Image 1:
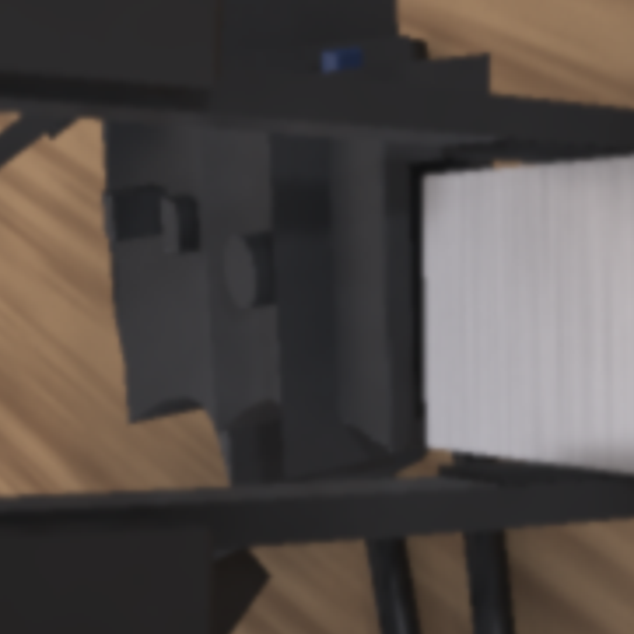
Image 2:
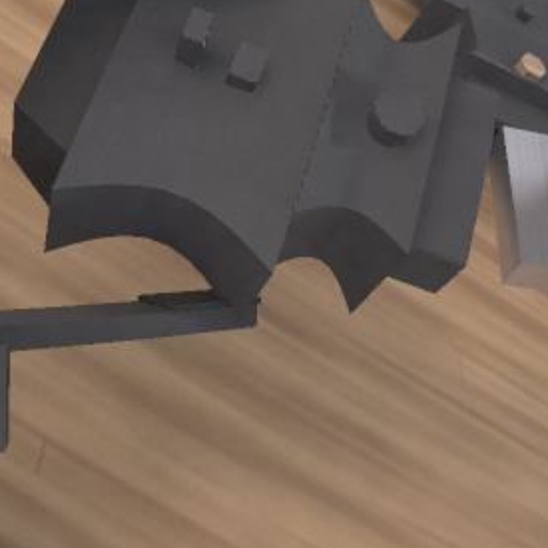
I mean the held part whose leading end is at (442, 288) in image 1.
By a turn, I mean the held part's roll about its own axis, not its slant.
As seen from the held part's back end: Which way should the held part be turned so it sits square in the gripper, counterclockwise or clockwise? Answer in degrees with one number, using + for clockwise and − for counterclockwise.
30

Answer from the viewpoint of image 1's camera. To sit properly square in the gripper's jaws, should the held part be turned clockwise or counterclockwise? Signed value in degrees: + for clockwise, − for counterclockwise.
-30

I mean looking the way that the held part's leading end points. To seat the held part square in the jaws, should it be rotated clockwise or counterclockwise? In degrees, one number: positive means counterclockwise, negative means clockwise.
-30

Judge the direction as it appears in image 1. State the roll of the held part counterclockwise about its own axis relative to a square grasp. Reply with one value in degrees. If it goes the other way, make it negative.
-30
